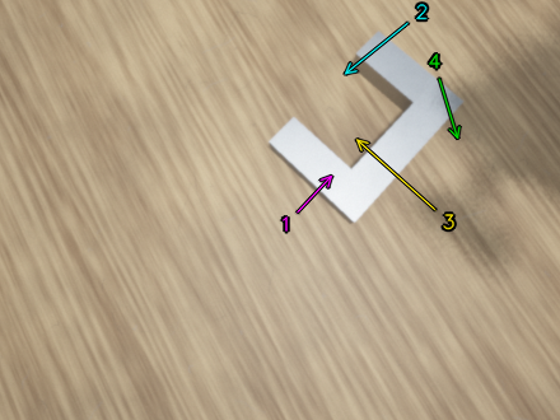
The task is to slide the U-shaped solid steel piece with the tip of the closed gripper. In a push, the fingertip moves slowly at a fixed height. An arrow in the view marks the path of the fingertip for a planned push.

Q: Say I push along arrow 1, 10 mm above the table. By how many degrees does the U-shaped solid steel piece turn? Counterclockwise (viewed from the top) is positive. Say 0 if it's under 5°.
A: 0
